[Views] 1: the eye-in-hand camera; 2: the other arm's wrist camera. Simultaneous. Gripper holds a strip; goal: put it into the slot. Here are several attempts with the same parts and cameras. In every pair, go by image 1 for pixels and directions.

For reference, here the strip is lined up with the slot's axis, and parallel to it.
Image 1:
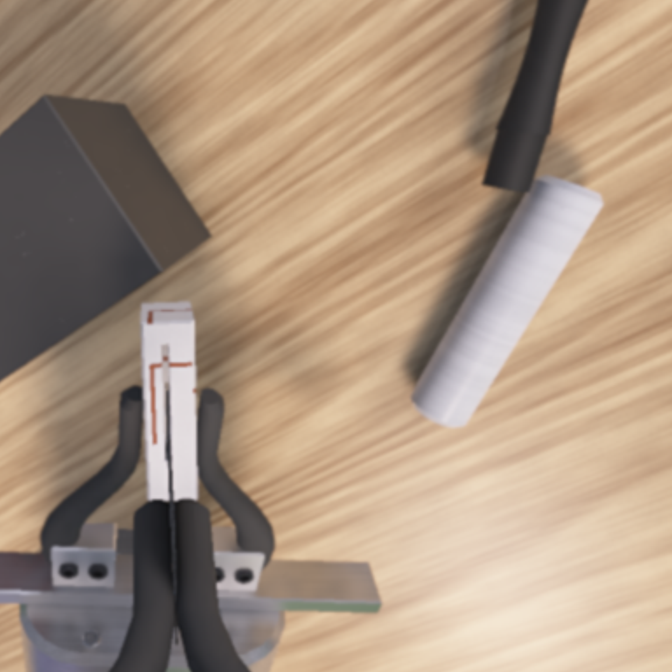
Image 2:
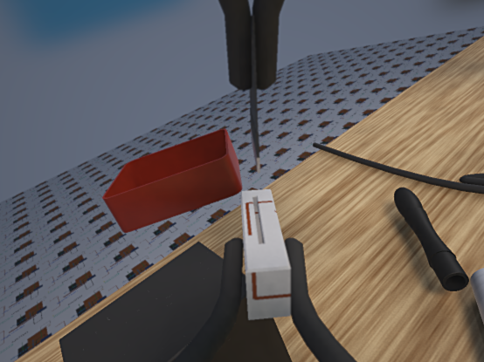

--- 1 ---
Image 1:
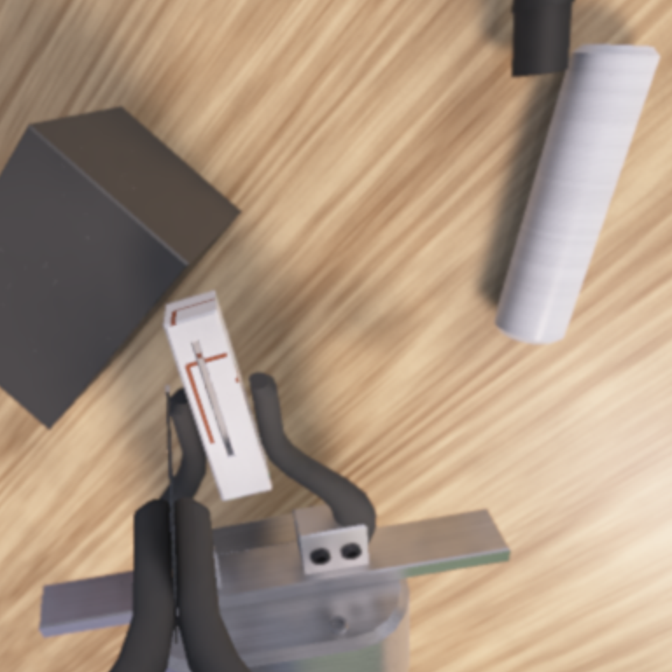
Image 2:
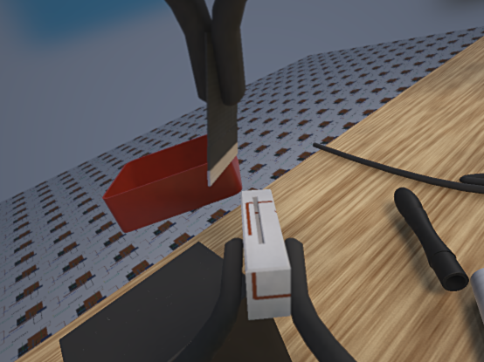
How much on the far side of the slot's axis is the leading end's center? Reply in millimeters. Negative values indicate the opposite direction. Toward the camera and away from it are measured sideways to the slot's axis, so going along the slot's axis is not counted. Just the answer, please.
2.8
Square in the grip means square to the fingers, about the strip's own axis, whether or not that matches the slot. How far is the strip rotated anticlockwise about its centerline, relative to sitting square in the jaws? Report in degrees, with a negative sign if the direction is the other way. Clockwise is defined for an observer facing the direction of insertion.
0

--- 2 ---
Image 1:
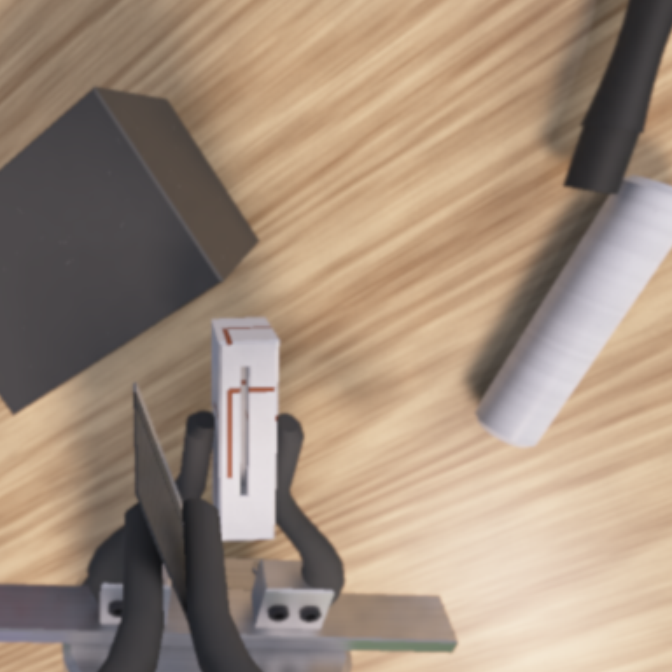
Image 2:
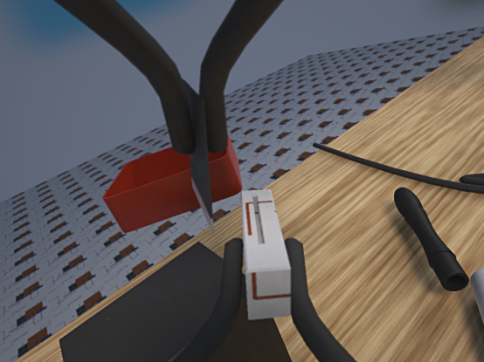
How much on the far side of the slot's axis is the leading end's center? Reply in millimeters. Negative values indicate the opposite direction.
-2.9
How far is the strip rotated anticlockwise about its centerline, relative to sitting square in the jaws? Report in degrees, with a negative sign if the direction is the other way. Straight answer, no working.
17

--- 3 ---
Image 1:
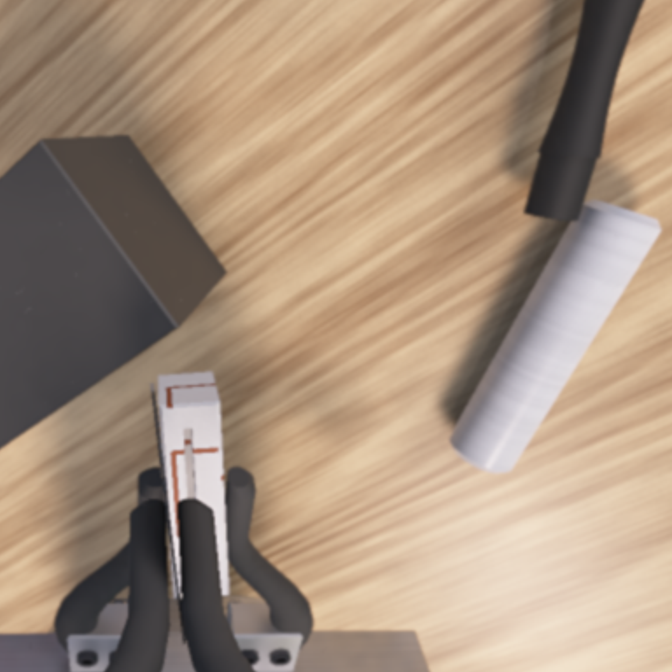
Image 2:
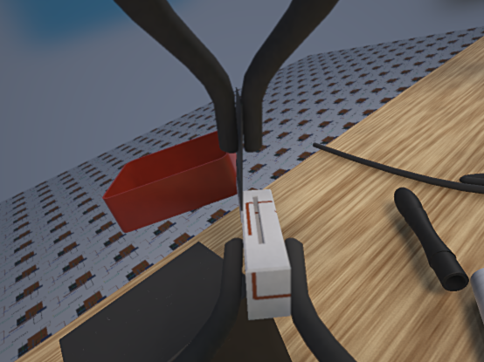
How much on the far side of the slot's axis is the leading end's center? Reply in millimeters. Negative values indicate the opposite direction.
-10.0
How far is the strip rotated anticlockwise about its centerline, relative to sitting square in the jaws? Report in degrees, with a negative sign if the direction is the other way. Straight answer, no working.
4

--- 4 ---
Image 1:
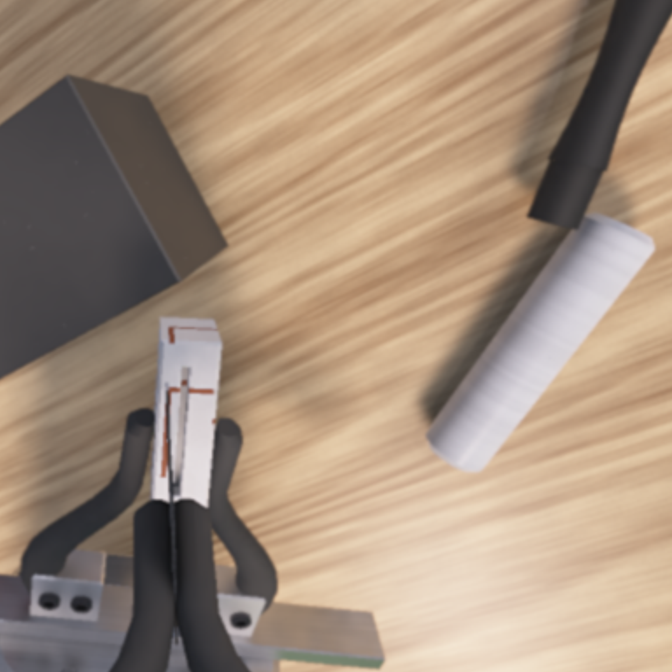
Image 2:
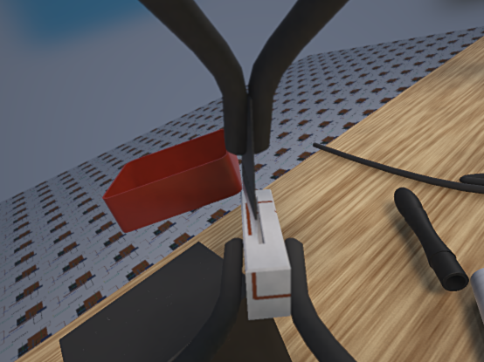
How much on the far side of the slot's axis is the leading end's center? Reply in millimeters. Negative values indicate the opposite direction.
0.8
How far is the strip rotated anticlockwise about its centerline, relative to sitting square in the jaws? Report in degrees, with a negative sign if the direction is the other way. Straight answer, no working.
0

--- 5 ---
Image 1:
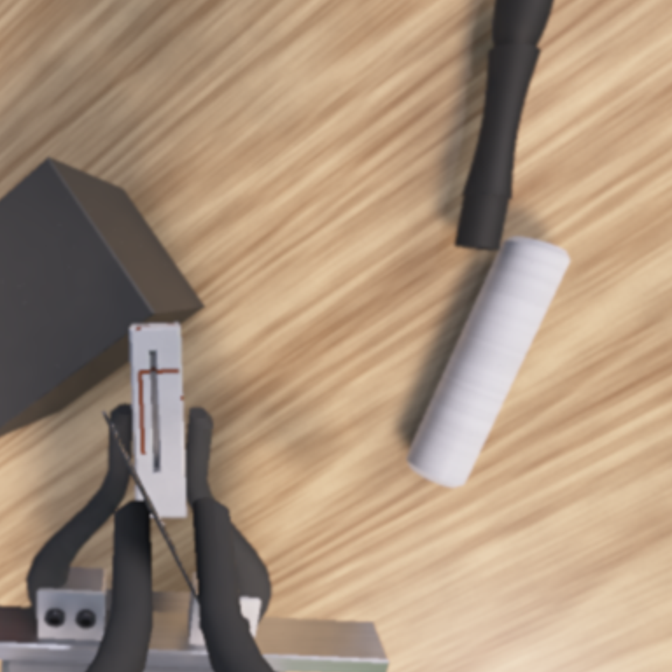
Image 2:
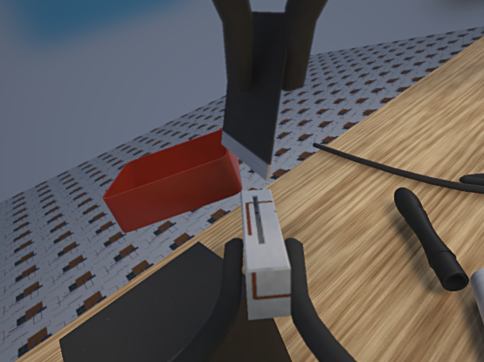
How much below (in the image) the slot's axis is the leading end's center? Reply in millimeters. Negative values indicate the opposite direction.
7.1
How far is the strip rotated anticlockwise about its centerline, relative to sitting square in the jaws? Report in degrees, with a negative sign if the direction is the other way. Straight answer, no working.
24
